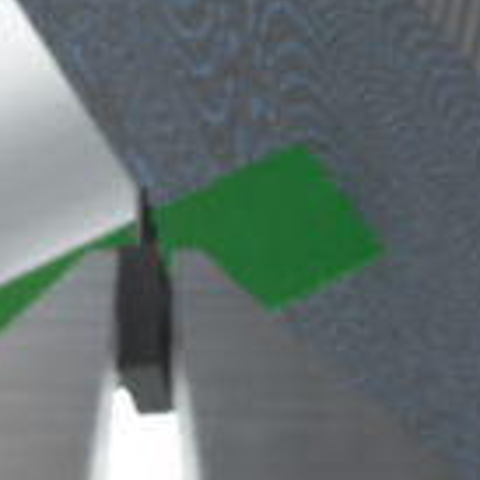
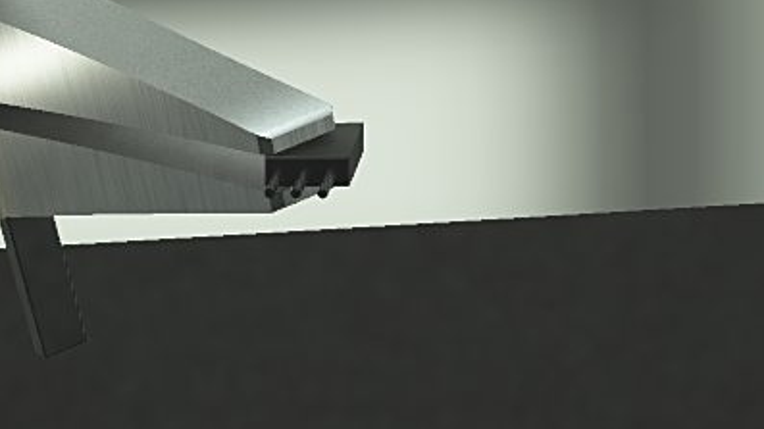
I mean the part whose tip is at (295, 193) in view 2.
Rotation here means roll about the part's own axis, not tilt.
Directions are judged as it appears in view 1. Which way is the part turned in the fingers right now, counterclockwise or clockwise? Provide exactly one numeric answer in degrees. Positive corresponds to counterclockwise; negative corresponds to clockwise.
+10
